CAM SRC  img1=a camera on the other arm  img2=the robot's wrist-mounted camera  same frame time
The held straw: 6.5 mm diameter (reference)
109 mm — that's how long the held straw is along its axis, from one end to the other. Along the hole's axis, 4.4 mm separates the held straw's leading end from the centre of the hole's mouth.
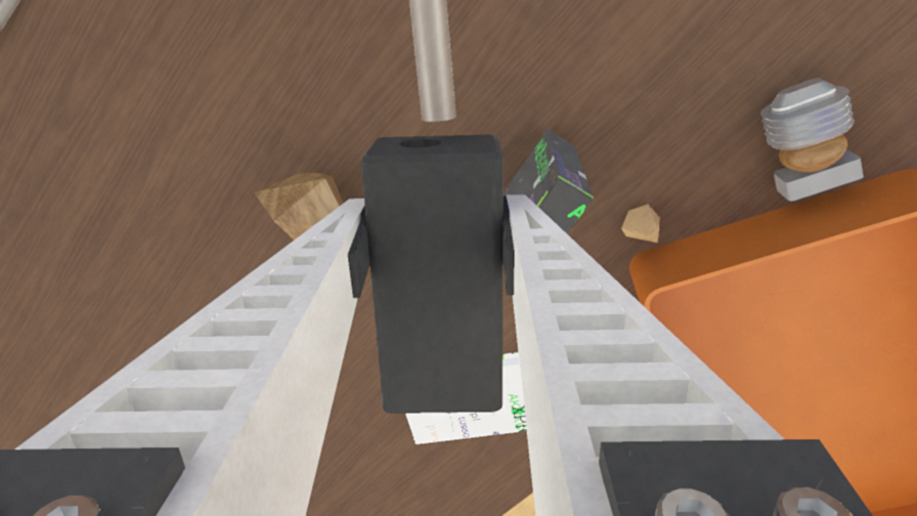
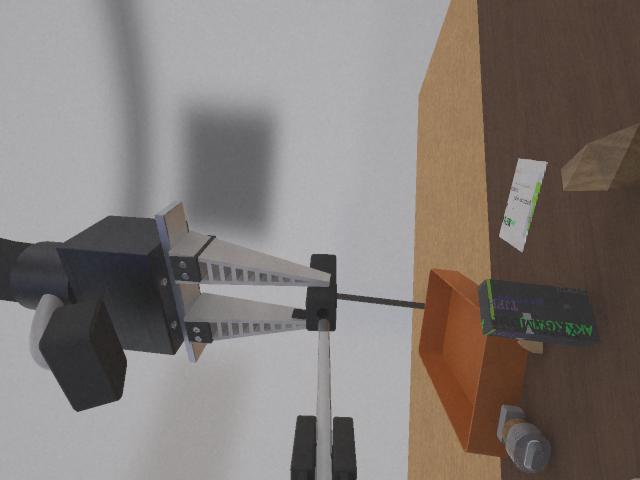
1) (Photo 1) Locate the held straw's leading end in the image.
(439, 118)

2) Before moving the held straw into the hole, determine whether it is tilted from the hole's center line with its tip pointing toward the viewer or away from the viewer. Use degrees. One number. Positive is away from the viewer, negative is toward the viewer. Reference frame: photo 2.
+3.3

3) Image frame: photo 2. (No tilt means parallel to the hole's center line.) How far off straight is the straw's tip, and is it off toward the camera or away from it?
3.3°, away from the camera

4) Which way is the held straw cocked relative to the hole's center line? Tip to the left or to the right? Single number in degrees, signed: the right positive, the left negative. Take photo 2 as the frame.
-1.3

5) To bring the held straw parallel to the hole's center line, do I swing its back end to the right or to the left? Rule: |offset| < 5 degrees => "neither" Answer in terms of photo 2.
neither

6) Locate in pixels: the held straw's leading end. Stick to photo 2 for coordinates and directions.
(324, 323)

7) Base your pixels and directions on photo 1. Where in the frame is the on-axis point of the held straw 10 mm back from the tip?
(433, 63)

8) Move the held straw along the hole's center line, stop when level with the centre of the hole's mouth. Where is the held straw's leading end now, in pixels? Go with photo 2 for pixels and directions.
(324, 318)

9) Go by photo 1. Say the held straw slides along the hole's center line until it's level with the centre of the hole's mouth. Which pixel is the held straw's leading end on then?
(440, 142)

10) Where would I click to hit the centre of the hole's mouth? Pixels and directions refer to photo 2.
(323, 313)

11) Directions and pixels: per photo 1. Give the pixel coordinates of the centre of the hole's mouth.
(420, 143)

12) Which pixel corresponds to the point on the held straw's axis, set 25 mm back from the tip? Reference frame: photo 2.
(324, 353)

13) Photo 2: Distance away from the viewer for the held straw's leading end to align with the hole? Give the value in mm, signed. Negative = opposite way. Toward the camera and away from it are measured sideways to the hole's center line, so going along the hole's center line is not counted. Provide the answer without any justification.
-3.7

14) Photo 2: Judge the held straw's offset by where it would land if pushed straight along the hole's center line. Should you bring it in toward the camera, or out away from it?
In toward the camera

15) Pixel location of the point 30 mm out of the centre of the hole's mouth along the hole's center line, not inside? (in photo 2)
(321, 350)

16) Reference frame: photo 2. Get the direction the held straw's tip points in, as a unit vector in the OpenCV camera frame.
[0.01, -0.42, 0.91]

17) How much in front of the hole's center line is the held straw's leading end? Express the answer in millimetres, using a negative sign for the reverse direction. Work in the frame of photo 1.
-0.3
